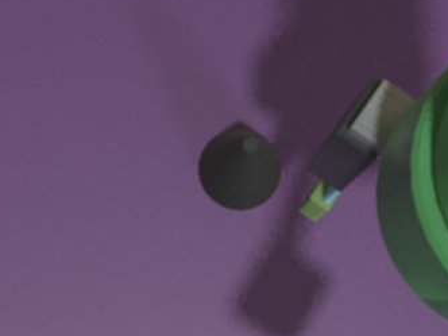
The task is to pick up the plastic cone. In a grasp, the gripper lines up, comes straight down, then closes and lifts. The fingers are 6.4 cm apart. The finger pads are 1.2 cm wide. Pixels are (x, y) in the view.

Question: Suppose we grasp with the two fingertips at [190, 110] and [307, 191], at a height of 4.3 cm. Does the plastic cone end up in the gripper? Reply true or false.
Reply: true
